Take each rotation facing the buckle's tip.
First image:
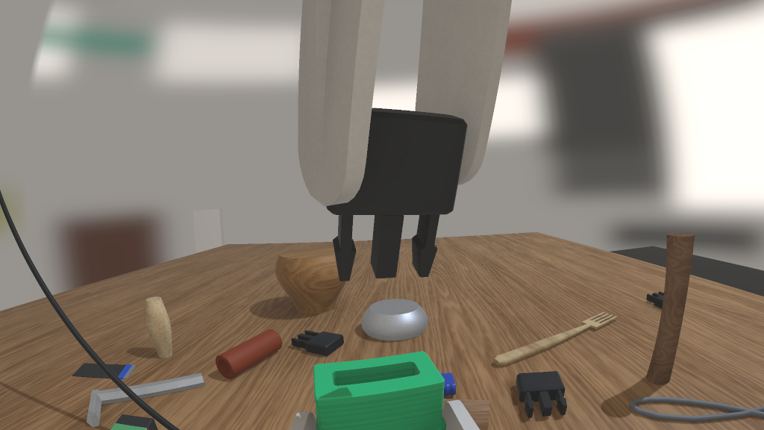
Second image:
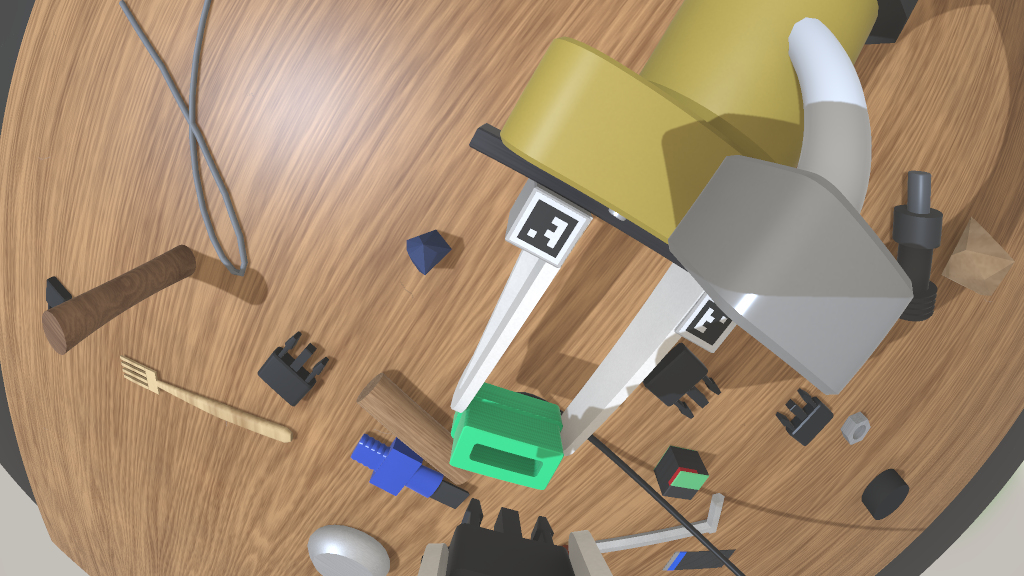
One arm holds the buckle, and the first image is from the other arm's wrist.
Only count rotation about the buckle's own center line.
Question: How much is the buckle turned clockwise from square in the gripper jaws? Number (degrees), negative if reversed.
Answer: -22.9

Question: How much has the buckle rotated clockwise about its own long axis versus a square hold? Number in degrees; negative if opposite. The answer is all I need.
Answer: -22.9
